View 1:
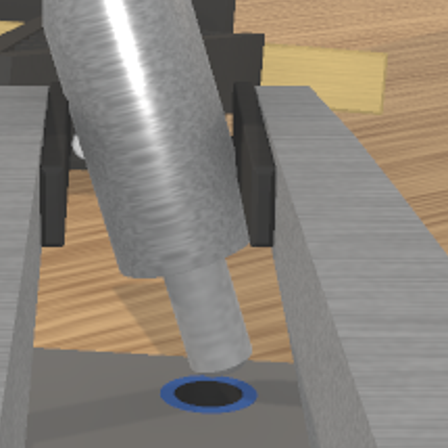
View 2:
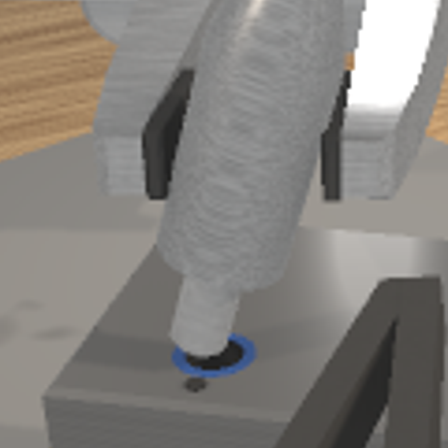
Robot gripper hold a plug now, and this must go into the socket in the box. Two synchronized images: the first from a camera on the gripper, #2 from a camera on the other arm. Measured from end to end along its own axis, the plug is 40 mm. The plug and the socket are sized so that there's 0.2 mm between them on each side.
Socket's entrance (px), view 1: (208, 393)
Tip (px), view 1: (224, 367)
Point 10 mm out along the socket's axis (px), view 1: (210, 281)
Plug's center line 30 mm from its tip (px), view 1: (123, 35)
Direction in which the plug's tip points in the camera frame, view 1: [0.29, 0.94, 0.20]
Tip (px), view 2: (196, 345)
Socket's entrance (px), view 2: (214, 354)
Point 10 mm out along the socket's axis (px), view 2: (206, 267)
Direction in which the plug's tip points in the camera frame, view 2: [-0.32, 0.80, 0.51]
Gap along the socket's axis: 0.0019 m
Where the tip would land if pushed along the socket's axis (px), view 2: (198, 361)
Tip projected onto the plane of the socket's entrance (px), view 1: (223, 388)
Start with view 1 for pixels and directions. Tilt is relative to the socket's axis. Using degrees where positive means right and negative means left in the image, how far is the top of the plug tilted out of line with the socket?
-17°
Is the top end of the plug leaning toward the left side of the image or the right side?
Left side
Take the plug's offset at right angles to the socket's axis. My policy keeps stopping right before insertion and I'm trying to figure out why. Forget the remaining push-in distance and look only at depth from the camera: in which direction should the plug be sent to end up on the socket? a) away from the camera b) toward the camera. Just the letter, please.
b
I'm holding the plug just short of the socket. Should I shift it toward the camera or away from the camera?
I should shift it toward the camera.
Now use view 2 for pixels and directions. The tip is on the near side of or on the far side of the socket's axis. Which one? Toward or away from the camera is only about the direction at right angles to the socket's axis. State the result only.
Near side
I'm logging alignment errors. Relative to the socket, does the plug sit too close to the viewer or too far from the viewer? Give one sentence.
It sits too close to the viewer.
